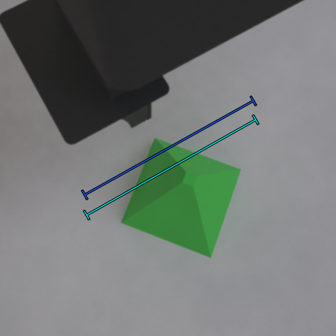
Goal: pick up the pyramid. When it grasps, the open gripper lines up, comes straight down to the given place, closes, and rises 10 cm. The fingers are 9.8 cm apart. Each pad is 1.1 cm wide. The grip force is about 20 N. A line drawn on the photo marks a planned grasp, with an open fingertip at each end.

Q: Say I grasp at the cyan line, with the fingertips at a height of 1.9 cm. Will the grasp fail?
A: Yes.
